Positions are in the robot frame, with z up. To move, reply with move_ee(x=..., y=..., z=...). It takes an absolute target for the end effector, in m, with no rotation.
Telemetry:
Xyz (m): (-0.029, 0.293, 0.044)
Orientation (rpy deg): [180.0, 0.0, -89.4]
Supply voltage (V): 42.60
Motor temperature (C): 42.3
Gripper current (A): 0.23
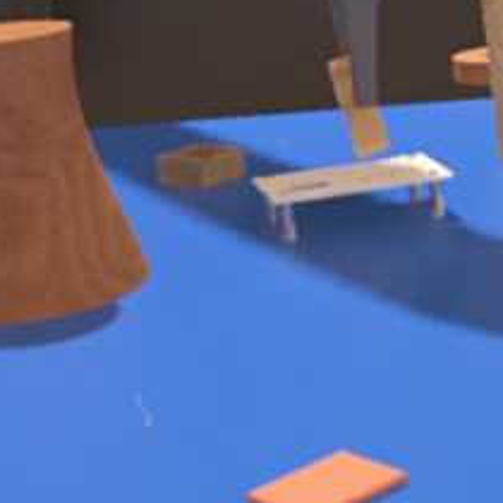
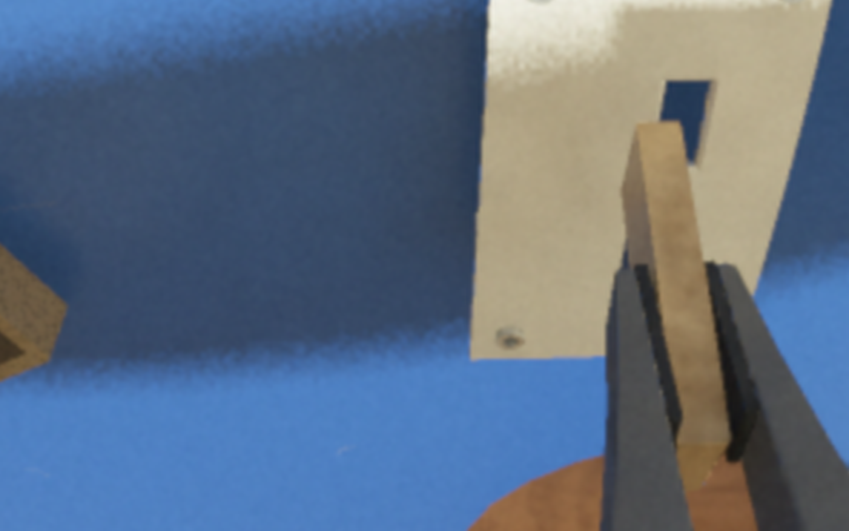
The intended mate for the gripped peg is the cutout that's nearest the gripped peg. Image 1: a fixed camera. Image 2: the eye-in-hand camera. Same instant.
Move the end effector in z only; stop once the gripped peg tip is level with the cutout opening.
move_ee(x=-0.029, y=0.293, z=0.036)
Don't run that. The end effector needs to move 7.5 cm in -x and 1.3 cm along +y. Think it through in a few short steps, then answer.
Now at (-0.029, 0.293, 0.044)
Move by (-0.075, 0.013, 0.000)
x: -0.029 - 0.075 = -0.104
y: 0.293 + 0.013 = 0.306
z: 0.044 + 0.000 = 0.044
Final answer: move_ee(x=-0.104, y=0.306, z=0.044)
